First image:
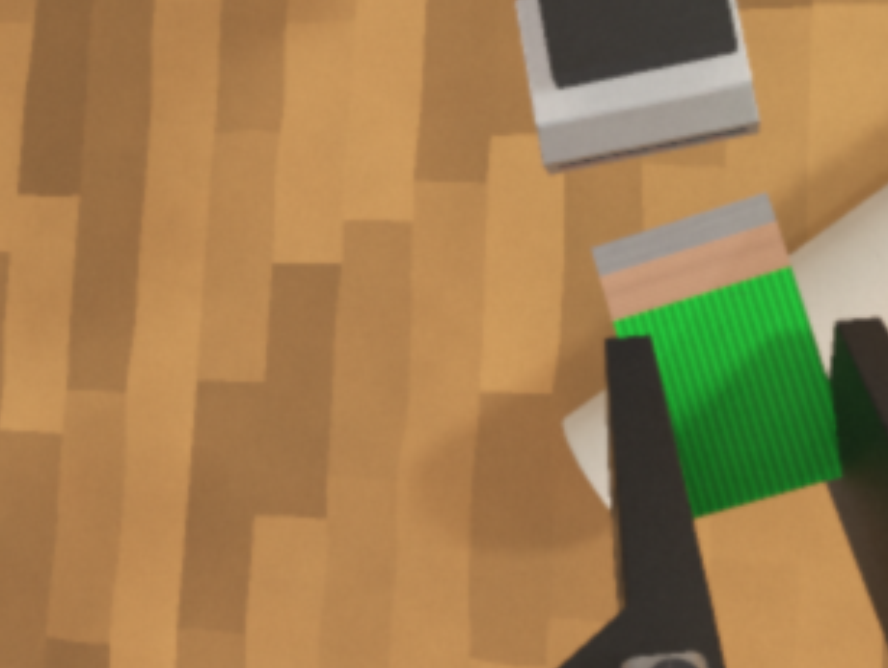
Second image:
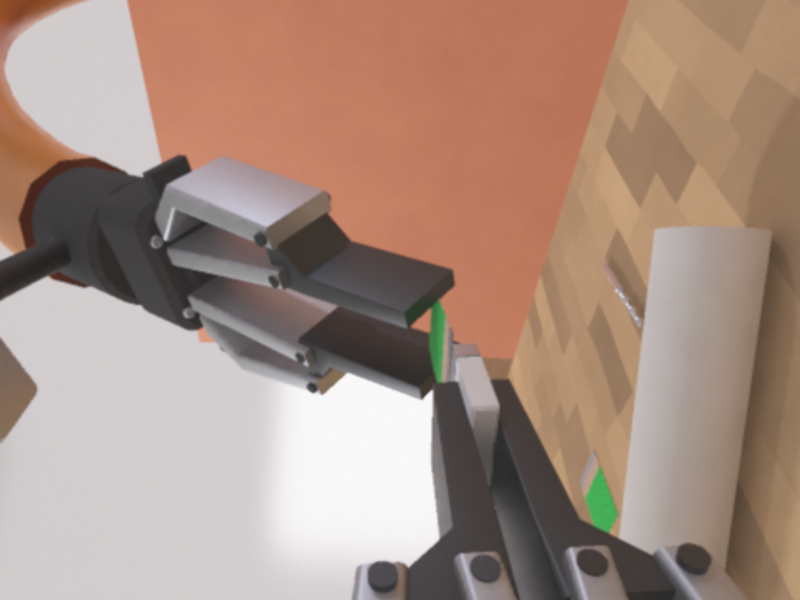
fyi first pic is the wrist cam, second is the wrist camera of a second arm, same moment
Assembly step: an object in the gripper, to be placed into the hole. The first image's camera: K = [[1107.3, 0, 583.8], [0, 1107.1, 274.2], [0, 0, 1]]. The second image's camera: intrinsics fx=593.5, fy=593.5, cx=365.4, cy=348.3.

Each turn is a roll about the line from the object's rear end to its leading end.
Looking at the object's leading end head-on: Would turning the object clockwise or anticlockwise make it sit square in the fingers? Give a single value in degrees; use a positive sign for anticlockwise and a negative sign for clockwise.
11.8
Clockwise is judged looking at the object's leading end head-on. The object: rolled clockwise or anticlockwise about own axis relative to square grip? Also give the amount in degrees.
Clockwise, 11.8 degrees
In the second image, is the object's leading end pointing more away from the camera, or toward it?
Toward
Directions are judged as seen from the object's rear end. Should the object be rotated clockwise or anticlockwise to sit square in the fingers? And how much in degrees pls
Clockwise, 11.8 degrees
